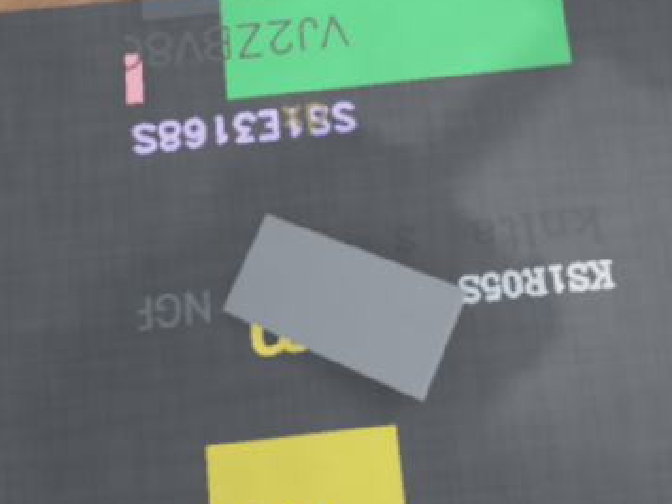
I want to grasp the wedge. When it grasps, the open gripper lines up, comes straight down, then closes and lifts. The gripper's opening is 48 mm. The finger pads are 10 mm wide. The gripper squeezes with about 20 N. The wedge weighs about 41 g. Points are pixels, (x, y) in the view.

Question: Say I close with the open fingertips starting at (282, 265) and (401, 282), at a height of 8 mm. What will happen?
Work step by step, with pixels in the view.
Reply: Way in: a finger hits the wedge at (413, 292).
Answer: A finger hits the wedge on the way in.
